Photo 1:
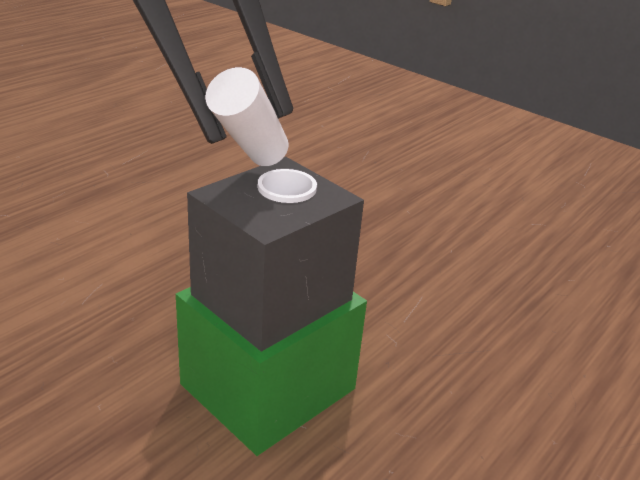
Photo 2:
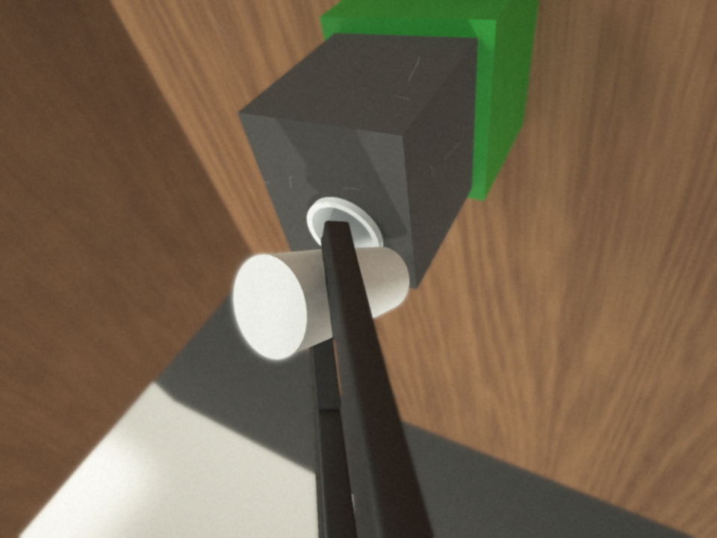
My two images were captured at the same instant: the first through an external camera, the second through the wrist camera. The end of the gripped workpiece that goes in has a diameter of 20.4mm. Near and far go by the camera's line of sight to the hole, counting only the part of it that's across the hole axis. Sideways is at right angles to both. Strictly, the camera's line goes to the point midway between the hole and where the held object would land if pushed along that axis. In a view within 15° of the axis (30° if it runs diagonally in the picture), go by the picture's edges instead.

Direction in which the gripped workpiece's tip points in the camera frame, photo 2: [0.59, -0.12, 0.80]
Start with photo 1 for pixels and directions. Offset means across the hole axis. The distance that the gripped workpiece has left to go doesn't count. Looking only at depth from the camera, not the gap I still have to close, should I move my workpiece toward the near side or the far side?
Toward the near side.
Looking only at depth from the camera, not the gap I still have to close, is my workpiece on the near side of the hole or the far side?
It's on the far side.
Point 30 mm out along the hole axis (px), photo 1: [290, 116]
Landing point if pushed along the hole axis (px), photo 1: [268, 165]
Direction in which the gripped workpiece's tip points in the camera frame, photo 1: [0.26, 0.40, 0.88]
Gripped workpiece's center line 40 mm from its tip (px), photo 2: [275, 305]
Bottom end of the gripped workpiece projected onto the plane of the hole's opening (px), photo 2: [394, 257]
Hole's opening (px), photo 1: [287, 182]
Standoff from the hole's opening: 8.4 mm
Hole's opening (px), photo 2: [342, 235]
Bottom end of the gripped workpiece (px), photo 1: [268, 148]
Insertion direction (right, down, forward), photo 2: [0.47, -0.70, 0.54]
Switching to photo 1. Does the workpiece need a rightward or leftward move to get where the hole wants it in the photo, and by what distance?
Rightward, 8.5 mm
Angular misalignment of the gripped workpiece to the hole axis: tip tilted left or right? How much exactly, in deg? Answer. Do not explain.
Right, 19.7 degrees
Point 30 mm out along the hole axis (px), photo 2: [286, 310]
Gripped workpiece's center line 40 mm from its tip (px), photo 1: [234, 94]
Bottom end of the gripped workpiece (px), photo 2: [381, 278]
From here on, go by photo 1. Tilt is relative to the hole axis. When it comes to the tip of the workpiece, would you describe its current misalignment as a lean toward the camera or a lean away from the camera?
Away
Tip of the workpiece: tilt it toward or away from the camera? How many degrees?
Toward, 32.5°
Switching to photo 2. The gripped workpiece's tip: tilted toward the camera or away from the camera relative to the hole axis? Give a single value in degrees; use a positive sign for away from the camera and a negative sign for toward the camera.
+28.5
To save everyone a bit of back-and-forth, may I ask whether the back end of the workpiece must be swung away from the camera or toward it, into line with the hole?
Away
